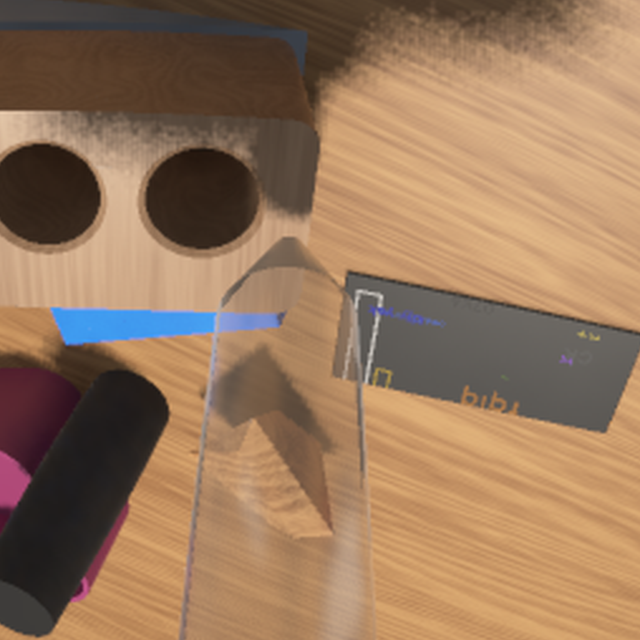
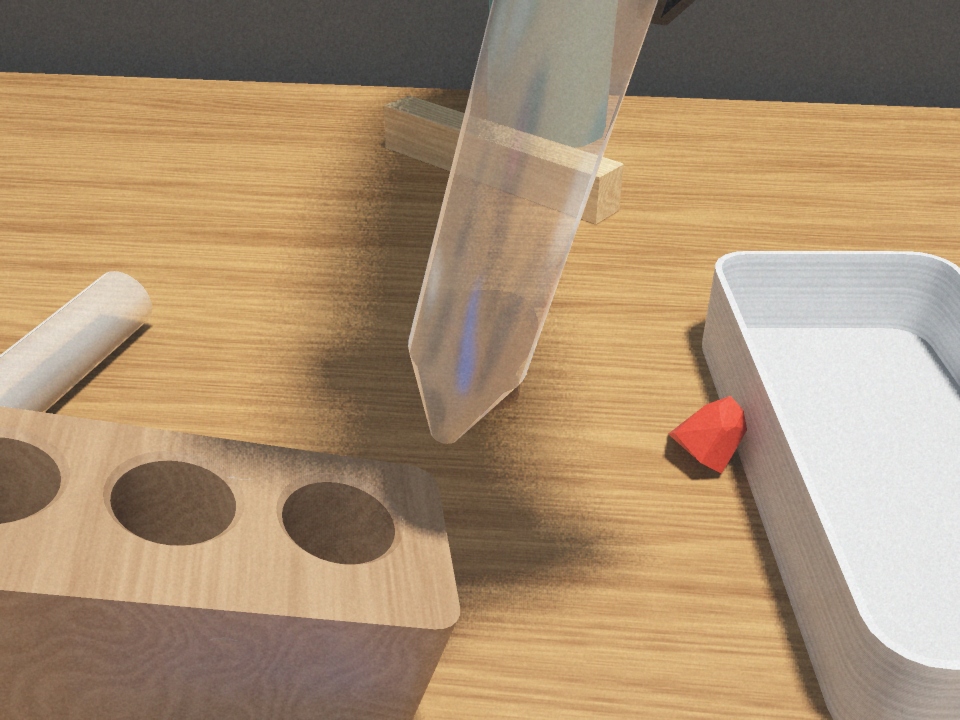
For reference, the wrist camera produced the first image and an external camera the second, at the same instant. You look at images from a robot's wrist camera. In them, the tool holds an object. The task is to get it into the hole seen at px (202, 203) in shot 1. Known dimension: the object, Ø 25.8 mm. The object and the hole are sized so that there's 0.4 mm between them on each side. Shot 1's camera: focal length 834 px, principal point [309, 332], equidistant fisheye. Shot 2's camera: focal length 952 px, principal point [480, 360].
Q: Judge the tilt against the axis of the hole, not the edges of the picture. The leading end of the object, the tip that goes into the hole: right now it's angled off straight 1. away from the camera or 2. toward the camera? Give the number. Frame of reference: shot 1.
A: 2
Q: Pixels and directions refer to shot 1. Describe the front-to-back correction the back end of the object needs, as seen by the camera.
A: Leaning toward the camera
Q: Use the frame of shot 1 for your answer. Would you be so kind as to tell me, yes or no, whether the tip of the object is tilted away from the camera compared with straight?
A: No
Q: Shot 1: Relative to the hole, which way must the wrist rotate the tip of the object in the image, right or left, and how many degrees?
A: Left, 6 degrees
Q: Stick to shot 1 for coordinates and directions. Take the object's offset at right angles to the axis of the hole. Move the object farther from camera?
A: Yes
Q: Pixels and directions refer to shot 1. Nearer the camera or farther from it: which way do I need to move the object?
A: Farther from it.
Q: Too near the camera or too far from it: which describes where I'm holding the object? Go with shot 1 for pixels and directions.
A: Too near the camera.
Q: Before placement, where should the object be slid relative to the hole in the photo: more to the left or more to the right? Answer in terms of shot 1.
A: It should be slid more to the left.
